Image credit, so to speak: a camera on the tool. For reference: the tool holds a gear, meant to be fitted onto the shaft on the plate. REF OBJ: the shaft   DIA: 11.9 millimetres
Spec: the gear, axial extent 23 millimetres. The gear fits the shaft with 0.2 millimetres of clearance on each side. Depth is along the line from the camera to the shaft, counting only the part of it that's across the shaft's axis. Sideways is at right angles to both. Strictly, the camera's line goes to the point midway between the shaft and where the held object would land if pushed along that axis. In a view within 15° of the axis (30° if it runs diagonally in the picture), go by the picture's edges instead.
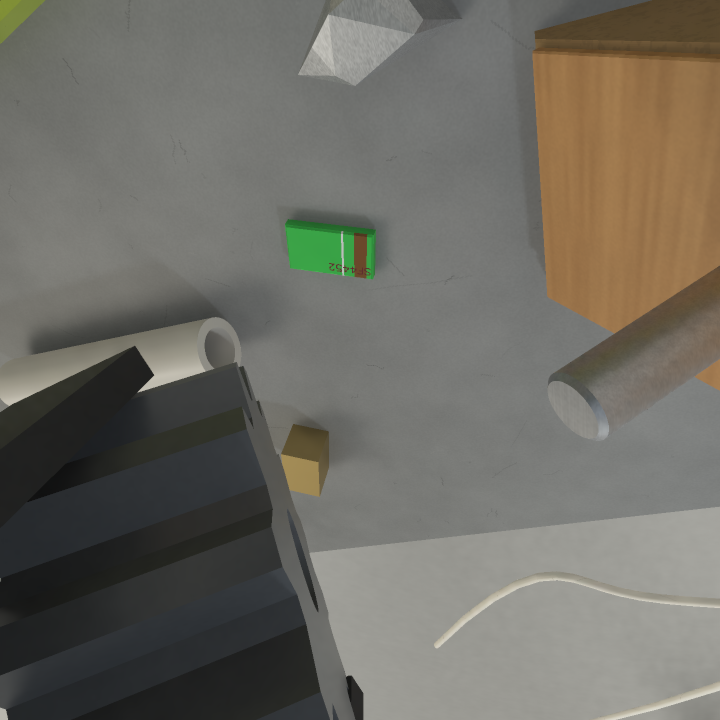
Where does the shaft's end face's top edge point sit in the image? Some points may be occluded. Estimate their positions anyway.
(550, 382)

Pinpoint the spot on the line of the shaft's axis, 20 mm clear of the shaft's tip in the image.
(463, 482)

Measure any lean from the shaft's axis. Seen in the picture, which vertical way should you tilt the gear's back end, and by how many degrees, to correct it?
Down, 12°

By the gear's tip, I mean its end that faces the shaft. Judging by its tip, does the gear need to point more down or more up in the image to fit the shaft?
up

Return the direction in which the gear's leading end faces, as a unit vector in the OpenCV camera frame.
[0.94, -0.30, 0.17]

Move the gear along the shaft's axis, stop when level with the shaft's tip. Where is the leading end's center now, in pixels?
(579, 377)

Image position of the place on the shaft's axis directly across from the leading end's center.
(319, 578)

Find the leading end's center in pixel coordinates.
(302, 558)

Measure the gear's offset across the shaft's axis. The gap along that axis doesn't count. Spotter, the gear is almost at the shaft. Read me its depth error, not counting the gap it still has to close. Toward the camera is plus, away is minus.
+7.6 mm

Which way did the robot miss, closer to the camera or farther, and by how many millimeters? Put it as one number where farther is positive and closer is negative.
-7.6 mm

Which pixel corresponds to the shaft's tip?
(571, 409)

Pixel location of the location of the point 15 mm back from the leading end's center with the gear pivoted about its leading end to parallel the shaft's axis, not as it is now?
(188, 633)

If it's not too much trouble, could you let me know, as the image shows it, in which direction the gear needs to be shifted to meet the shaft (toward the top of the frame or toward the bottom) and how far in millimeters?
Toward the bottom of the frame, 3.2 mm

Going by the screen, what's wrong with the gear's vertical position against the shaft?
It's high
